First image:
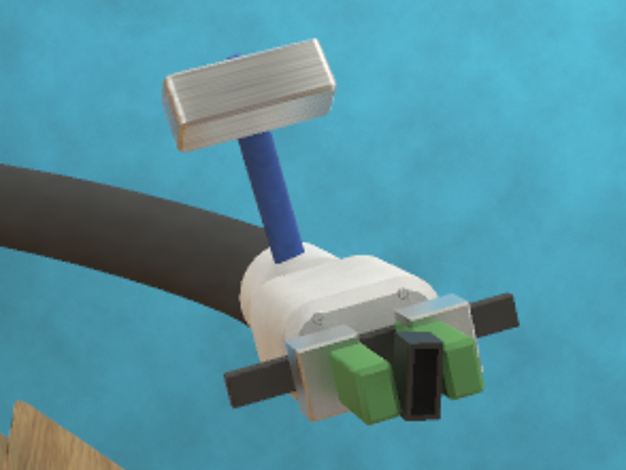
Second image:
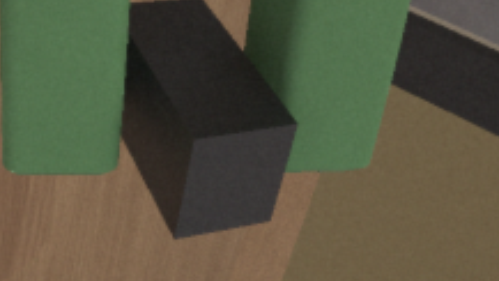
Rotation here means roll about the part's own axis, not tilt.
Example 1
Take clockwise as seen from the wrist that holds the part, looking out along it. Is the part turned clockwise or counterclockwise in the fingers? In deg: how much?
counterclockwise, 14°
